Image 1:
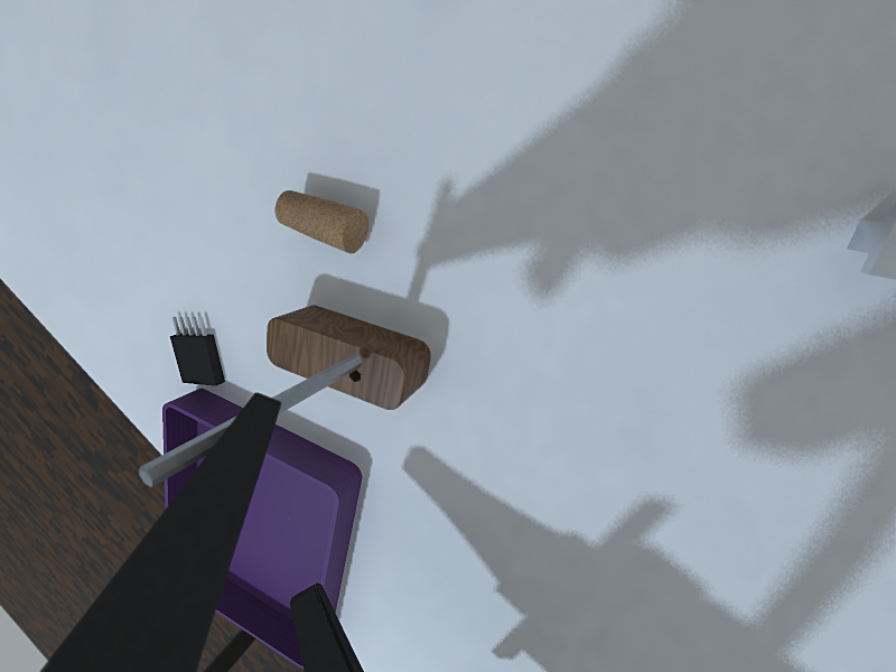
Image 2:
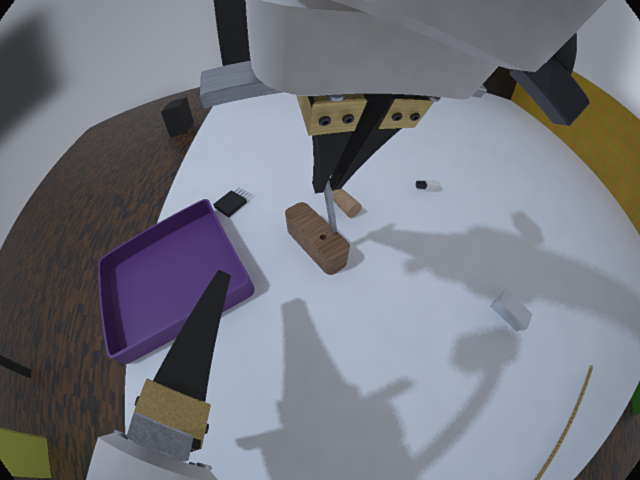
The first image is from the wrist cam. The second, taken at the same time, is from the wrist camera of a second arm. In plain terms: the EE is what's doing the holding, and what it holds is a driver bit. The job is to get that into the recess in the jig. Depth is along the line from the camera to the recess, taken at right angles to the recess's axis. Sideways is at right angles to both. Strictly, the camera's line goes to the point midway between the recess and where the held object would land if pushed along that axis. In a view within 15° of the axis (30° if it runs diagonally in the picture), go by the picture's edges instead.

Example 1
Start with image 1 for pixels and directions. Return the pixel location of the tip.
(357, 360)

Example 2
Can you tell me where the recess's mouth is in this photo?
(355, 375)

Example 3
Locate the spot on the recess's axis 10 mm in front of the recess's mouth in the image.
(340, 384)

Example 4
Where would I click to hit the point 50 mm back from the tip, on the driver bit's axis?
(244, 423)

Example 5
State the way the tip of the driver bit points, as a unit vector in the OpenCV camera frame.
[0.50, -0.33, 0.80]

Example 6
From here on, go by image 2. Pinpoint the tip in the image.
(333, 230)

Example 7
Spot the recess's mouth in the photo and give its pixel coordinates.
(323, 237)

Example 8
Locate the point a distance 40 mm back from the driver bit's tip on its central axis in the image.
(327, 191)

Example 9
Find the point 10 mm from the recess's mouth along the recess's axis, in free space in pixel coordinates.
(323, 229)

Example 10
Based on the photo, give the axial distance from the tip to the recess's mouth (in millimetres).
4 mm

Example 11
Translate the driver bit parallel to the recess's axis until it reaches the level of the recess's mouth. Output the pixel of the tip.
(333, 233)

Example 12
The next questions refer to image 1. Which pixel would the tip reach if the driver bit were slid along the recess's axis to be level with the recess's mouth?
(362, 357)

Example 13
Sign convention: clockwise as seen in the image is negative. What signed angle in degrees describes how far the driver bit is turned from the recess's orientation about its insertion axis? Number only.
-18

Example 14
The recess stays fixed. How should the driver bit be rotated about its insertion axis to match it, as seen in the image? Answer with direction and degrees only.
counterclockwise 18 degrees

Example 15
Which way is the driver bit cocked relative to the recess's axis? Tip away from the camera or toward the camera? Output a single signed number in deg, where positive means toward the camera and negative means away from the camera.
9

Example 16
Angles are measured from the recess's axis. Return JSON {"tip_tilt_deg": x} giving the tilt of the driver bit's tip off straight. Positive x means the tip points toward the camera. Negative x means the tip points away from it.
{"tip_tilt_deg": 9}

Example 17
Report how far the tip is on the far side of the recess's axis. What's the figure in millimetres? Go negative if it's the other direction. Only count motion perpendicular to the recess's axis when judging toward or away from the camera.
-8

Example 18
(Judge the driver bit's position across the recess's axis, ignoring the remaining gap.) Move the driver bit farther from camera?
Yes

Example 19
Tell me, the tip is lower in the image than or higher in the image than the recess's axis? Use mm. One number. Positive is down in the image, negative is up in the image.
-4
